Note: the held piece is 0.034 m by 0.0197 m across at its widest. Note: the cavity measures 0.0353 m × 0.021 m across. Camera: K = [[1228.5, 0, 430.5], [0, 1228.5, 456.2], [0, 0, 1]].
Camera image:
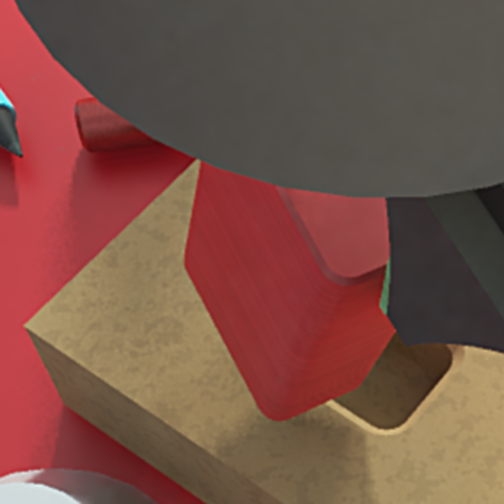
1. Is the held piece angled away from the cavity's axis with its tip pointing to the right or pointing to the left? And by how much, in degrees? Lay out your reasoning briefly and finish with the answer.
Tip at [273, 318]
30 mm back along its center line: [303, 242]
If it were straight, that would be at [253, 205]
The difference has a component of 44.3 px to the right
At about 6.87 px/mm, that's 44.3 / 6.87 = 6.4 mm
Its tail end leans asin(6.4 / 30) = 12° that way, so its tip points to the left
Answer: 12° left

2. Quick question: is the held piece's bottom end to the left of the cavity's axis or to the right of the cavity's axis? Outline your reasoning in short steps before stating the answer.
Tip at [273, 318], cavity at [346, 338]
Gap along the axis ≈ 9.1 mm
Pushed straight in, it lands at [279, 347]
Its miss has a component of 68.1 px to the left
Scale that way ≈ 5.72 px/mm
Offset = 68.1 / 5.72 = 11.9 mm
Answer: left

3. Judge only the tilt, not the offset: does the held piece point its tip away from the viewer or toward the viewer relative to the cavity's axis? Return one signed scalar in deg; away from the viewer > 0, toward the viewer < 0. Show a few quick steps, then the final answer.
Tip at [273, 318]
30 mm back along its center line: [303, 242]
If it were straight, that would be at [253, 205]
The difference has a component of 36.6 px toward the viewer
At about 5.49 px/mm, that's 36.6 / 5.49 = 6.7 mm
Its tail end leans asin(6.7 / 30) = 13° that way, so its tip points away from the viewer
Answer: 13

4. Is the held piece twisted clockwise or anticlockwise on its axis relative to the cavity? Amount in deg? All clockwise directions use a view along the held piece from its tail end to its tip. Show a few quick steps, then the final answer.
Across its tip, its midline runs from [230, 236] to [318, 401]
Matched to the cavity, that would run from [199, 256] to [348, 380]
So it's rolled about 23° clockwise
Answer: 23° clockwise

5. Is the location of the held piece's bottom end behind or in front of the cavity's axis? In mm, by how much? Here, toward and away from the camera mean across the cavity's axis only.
0.0 mm

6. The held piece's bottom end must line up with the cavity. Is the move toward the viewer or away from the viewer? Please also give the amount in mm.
0.0 mm

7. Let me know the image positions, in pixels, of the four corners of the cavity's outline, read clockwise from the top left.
[304, 250], [463, 348], [391, 433], [230, 329]

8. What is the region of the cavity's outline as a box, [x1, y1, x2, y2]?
[230, 250, 463, 433]

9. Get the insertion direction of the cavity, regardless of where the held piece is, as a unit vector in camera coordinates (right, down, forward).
[-0.02, 0.45, 0.89]

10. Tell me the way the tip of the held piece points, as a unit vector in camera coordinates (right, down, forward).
[-0.26, 0.26, 0.93]

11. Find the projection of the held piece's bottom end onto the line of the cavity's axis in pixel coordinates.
[344, 309]
